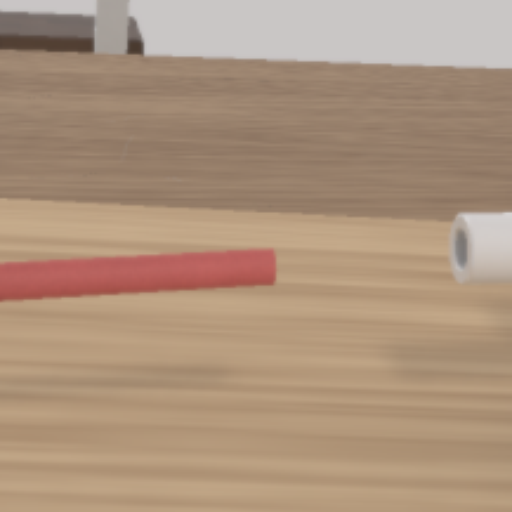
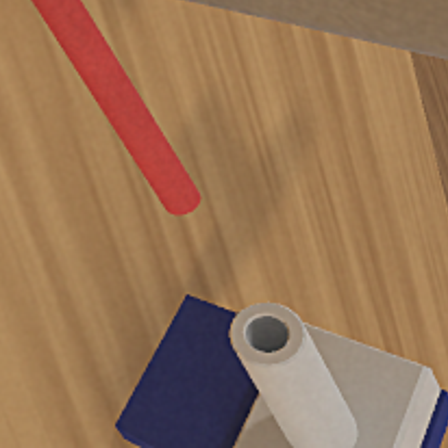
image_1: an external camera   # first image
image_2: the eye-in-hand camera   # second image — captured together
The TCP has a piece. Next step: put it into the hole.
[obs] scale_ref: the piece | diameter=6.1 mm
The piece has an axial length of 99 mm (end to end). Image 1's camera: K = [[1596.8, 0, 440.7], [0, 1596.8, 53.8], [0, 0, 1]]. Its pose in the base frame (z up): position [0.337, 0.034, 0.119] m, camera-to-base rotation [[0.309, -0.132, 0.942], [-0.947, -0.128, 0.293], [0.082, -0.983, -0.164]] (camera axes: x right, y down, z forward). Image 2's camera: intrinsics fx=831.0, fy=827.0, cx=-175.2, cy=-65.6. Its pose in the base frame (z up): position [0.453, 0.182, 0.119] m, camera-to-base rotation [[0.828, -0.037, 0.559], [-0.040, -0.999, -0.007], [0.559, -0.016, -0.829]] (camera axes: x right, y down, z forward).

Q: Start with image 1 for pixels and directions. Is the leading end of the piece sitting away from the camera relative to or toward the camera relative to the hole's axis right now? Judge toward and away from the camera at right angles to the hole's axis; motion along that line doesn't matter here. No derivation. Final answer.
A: Away
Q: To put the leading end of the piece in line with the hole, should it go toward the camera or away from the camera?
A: Toward
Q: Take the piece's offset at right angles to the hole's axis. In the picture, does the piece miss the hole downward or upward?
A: It misses downward in the picture.
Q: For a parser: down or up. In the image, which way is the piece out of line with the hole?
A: down
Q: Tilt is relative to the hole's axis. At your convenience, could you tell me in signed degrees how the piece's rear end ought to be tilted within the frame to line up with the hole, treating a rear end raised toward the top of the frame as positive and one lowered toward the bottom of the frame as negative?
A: +2.1°
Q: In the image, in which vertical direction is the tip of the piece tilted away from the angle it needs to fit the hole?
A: Up
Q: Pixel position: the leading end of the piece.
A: [272, 266]
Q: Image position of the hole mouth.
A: [460, 249]
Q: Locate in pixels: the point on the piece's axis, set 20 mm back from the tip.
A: [152, 273]
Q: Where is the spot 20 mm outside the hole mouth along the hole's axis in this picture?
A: [349, 251]
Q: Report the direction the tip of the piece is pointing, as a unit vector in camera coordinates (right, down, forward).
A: [0.94, -0.01, 0.34]
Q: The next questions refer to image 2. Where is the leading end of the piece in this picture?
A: [181, 200]
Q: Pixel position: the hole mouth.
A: [266, 332]
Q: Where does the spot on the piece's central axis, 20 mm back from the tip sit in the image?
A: [128, 115]
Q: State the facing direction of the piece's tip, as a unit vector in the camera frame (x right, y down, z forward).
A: [0.55, 0.77, 0.32]
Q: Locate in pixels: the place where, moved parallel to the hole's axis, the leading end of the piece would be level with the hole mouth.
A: [252, 324]
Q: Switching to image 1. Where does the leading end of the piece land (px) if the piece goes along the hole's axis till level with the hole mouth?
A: [457, 262]
